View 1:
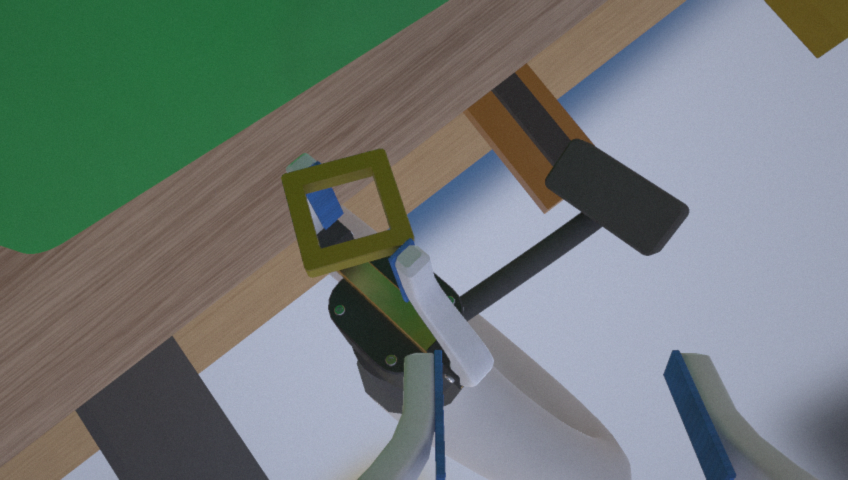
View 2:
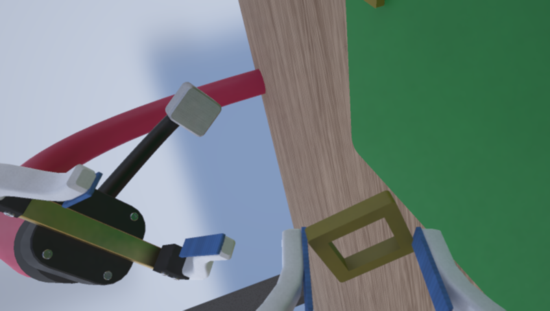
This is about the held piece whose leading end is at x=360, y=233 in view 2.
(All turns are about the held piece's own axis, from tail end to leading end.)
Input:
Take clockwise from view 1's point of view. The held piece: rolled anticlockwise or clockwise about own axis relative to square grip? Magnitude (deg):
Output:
28.0° clockwise

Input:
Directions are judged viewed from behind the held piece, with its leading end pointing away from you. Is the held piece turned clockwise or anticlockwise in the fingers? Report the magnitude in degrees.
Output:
28.0° anticlockwise

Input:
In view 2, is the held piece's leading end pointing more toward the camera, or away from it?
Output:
Away

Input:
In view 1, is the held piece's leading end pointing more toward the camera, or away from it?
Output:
Toward

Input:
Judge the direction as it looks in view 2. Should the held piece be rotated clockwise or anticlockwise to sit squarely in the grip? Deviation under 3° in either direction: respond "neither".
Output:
Clockwise
